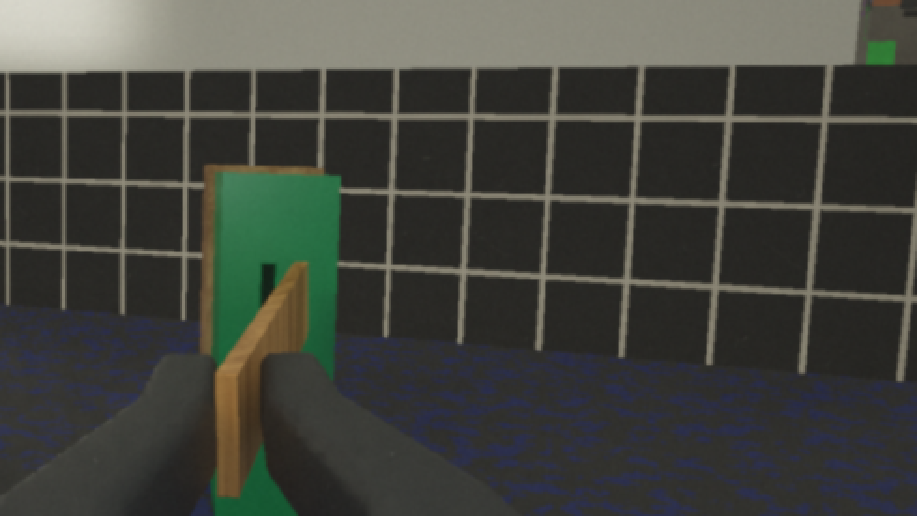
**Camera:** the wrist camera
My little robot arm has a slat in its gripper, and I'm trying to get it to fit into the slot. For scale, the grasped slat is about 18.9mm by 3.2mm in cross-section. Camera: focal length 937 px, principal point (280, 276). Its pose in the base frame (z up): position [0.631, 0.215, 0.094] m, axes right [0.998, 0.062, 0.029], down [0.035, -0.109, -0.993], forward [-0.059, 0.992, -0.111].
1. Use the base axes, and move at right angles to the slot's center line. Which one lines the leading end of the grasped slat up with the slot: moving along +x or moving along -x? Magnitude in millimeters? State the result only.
7.2 mm -x

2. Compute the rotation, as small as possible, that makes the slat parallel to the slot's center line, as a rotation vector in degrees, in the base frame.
[-4, -1, 14]

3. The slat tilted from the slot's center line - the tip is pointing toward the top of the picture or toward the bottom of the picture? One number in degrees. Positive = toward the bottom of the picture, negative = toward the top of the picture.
-4

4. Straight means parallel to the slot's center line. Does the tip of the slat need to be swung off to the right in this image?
No.

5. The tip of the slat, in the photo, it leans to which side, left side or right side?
right

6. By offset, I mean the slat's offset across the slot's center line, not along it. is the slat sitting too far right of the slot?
yes

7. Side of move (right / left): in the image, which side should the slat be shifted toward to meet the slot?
Left

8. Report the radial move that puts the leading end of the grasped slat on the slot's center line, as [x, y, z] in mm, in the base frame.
[-7.2, -1.3, -2.0]

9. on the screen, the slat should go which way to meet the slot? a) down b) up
a

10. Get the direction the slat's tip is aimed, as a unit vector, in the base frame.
[0.07, 1.00, 0.07]

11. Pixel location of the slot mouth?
(268, 301)

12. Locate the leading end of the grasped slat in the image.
(301, 298)

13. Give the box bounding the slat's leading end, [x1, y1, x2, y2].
[294, 261, 307, 336]

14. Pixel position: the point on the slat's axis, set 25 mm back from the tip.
(289, 321)

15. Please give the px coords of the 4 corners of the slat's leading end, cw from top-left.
(294, 261), (307, 261), (307, 336), (294, 335)

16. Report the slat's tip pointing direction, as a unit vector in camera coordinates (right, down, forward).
[0.13, -0.18, 0.98]

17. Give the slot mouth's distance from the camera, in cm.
24.1 cm

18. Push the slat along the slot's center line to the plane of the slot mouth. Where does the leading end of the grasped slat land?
(296, 294)
